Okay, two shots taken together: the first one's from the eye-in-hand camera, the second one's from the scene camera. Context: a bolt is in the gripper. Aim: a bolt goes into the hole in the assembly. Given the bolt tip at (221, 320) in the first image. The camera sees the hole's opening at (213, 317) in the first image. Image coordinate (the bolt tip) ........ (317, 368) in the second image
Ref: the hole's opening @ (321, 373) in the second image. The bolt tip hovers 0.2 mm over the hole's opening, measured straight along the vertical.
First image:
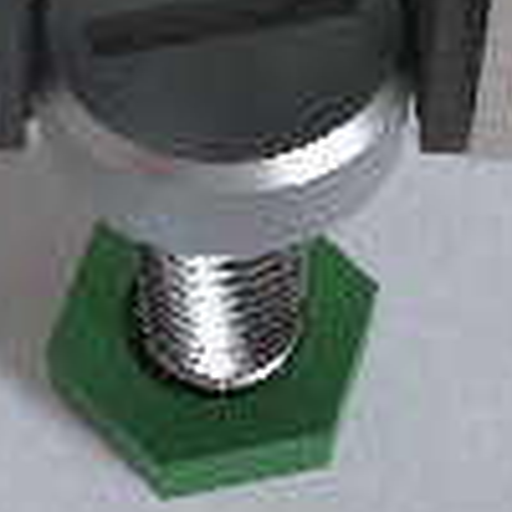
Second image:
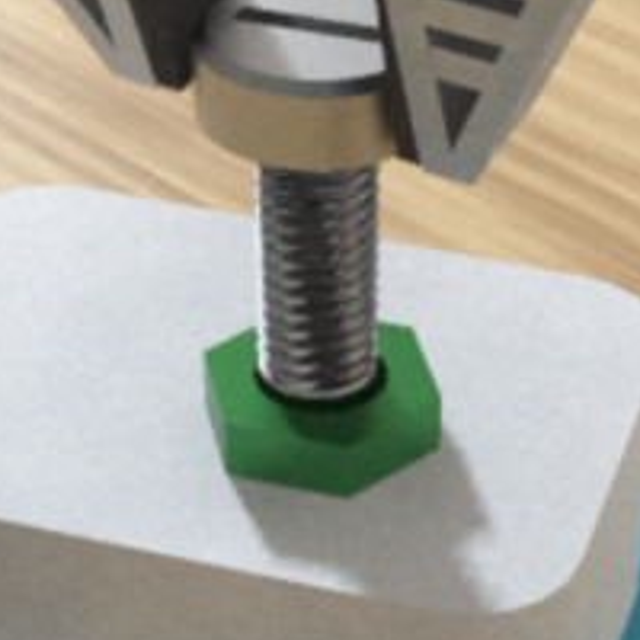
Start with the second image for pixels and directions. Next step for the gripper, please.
Move the bolt 0.5 mm to the near side. Then slide it straight in.
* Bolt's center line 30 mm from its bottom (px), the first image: (223, 32)
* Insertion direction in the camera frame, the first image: [-0.03, 0.34, 0.94]
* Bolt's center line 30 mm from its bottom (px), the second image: (317, 43)
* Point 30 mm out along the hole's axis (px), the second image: (321, 48)
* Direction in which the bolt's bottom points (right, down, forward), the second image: [-0.02, 0.77, 0.63]
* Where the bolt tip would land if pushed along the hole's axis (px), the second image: (317, 370)
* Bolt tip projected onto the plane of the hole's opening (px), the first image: (221, 321)
